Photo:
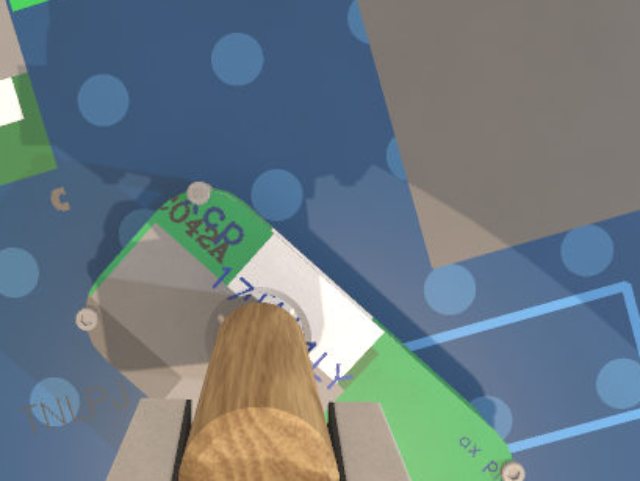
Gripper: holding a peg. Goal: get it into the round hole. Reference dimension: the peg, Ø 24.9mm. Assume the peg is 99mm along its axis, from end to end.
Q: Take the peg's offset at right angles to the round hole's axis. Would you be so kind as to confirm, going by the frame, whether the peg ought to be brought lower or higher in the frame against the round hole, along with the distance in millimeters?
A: Higher, 1.1 mm
